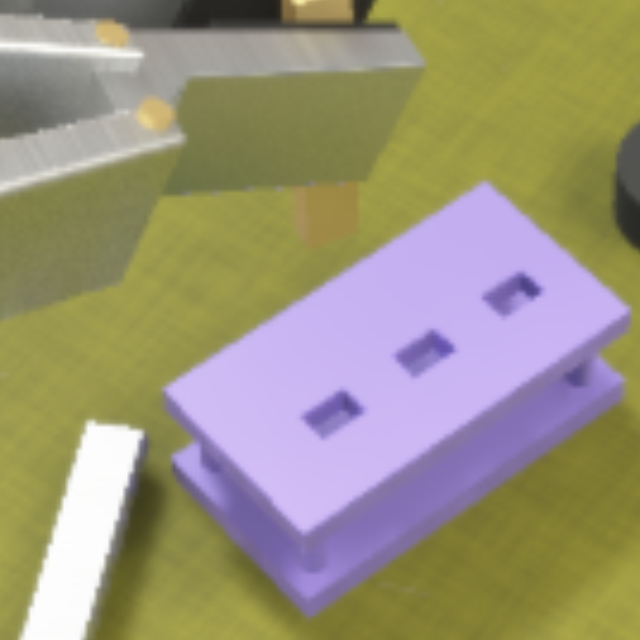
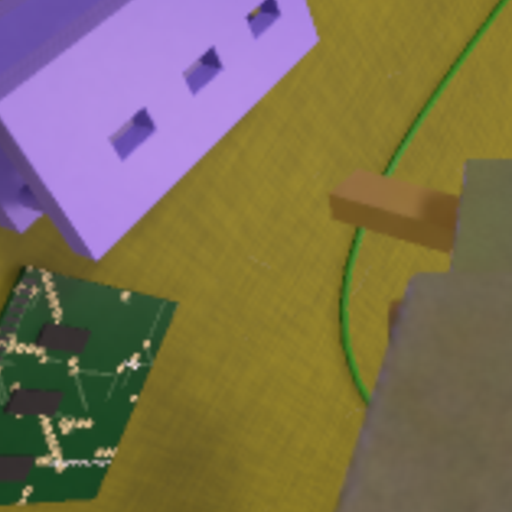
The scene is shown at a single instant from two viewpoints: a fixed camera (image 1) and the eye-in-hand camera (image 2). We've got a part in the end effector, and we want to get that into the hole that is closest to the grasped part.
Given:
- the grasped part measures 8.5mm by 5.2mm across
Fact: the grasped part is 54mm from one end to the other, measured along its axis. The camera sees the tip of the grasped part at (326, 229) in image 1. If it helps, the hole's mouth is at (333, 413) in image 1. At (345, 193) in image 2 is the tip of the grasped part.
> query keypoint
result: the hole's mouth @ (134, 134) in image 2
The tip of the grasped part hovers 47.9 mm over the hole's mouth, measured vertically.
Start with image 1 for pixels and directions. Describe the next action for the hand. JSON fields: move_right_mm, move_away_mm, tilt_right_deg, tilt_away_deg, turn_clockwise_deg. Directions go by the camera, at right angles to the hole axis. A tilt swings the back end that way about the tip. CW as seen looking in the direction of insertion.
{"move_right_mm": -0.2, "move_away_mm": -0.2, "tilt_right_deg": 0, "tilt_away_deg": 0, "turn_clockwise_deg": -14}

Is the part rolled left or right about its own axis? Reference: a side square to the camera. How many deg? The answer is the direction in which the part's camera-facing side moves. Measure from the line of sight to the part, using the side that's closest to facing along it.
Can't tell exactly from this view: probably between 2 deg right and 30 deg right. I'd look again from closer, or from another side.
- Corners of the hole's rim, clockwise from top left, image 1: (300, 416), (343, 388), (365, 410), (322, 438)
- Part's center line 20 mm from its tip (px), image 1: (322, 143)
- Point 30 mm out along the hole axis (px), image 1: (328, 302)
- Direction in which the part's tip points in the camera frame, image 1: [0.00, 0.62, 0.79]
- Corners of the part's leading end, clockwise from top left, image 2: (328, 193), (358, 168), (361, 193), (331, 218)
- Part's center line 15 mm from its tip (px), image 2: (420, 215)
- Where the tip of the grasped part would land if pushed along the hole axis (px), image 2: (134, 133)
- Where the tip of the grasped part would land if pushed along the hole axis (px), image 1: (334, 412)

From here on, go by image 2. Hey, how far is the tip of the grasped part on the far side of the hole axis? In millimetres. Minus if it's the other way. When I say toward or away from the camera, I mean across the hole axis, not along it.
0.1
